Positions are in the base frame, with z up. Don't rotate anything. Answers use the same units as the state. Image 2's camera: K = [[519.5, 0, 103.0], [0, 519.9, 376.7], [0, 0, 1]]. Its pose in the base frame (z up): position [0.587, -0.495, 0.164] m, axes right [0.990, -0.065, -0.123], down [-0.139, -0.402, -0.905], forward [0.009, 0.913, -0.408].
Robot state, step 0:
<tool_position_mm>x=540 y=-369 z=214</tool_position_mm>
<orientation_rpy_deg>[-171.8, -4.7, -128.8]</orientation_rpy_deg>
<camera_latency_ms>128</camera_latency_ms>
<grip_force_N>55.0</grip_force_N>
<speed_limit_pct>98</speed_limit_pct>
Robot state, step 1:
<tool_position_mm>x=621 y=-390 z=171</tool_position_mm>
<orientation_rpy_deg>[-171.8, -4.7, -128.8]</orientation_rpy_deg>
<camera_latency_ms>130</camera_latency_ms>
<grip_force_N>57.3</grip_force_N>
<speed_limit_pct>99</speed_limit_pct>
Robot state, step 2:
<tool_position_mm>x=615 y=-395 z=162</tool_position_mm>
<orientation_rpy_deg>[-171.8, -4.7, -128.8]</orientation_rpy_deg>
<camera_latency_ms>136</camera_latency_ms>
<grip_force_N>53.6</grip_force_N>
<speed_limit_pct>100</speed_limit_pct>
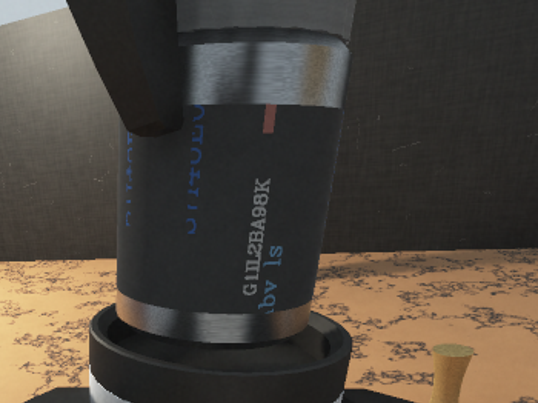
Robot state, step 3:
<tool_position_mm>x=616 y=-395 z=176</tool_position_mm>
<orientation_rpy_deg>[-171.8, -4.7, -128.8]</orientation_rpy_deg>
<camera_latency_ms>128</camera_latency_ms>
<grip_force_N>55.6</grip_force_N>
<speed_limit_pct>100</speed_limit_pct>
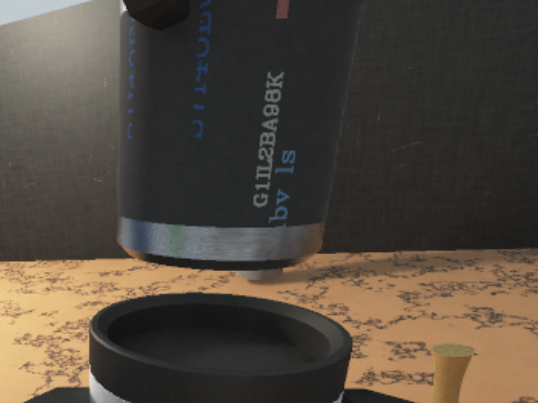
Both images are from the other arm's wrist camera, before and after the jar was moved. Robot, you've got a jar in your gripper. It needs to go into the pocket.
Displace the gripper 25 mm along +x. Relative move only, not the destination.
x=25 y=0 z=0
